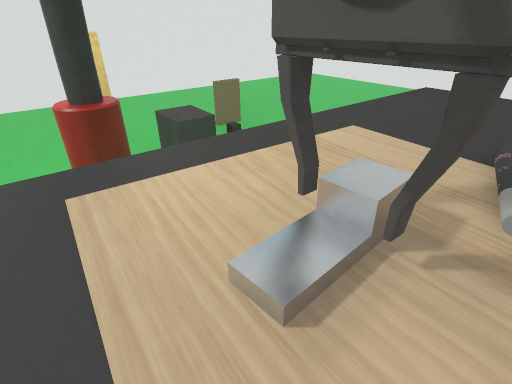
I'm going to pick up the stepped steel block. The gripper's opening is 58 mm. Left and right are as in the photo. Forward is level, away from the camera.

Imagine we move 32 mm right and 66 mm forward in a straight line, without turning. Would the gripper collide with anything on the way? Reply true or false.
true
